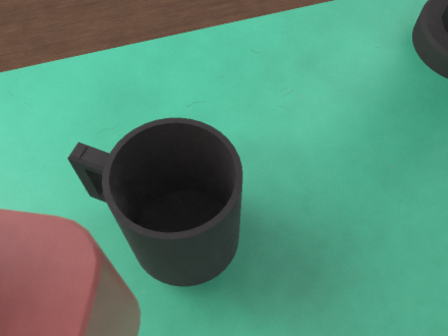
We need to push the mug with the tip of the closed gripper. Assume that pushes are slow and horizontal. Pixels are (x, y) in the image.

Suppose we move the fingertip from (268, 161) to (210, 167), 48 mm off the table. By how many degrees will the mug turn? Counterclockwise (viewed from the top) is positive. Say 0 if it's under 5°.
9
